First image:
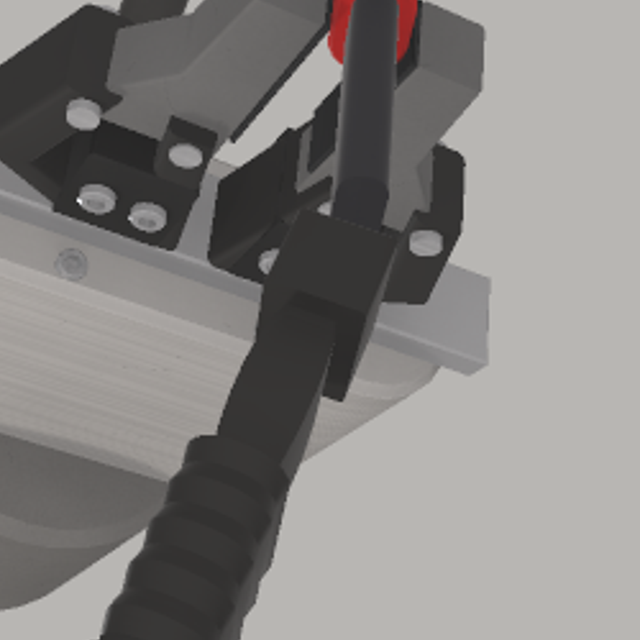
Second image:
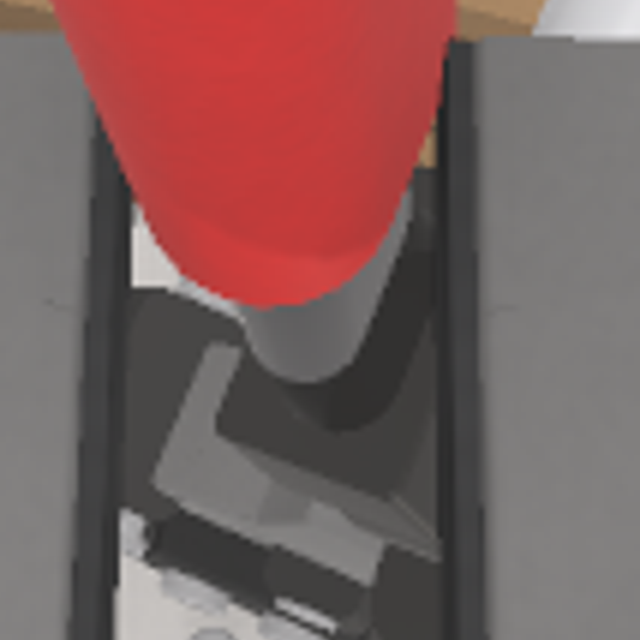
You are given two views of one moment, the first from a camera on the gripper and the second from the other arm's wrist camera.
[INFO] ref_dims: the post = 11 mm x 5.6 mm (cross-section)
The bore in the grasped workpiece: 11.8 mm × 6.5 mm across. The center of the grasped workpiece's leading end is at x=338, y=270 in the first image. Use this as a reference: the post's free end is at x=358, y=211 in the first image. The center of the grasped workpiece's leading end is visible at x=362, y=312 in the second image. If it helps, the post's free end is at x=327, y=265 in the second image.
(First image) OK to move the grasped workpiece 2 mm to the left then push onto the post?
No. That move goes the wrong way. Swing the grasped workpiece's rear end 15 degrees to the right, pivoting on its leading end. Shift the grasped workpiece 2 mm to the right. Then slide it straight on.
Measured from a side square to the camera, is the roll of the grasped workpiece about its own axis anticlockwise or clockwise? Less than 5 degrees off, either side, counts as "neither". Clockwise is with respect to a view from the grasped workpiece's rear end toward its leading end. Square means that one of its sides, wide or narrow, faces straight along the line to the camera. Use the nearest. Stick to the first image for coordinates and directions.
Anticlockwise
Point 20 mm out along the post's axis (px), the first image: x=347, y=363
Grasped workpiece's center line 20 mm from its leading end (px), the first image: x=270, y=420
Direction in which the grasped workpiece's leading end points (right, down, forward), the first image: [0.40, -0.76, 0.51]
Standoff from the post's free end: 8 mm
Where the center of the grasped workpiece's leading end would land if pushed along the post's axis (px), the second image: x=358, y=279
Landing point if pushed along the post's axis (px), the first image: x=343, y=210
